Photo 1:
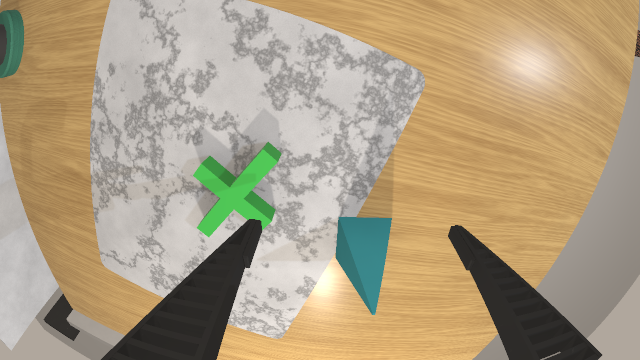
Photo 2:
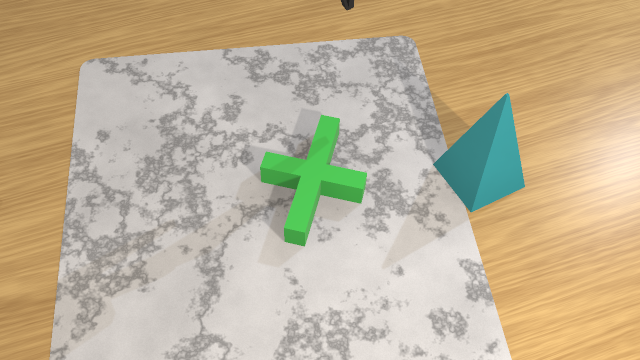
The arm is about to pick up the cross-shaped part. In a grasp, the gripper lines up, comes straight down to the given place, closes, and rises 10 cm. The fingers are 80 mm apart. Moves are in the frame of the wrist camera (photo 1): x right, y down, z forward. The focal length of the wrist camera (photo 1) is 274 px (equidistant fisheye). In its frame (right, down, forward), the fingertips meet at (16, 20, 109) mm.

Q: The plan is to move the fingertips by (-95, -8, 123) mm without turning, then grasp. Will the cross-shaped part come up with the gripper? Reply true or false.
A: true
